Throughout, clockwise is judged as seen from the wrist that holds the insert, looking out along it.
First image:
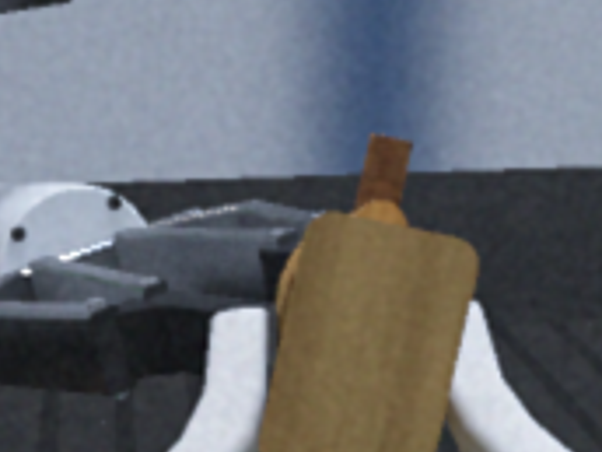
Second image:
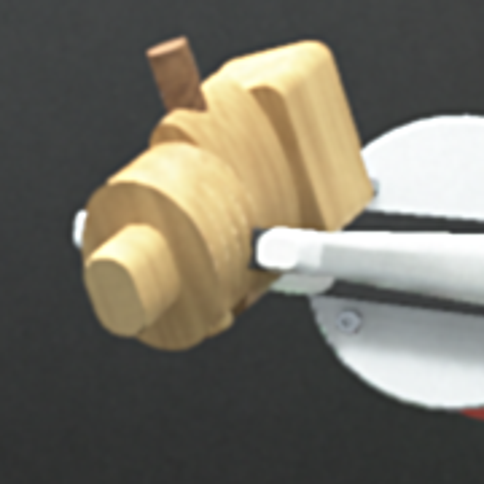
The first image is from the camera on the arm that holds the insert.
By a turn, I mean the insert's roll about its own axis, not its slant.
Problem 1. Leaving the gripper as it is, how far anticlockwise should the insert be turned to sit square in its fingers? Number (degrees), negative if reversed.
+15

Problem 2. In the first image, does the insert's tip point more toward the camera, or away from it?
away
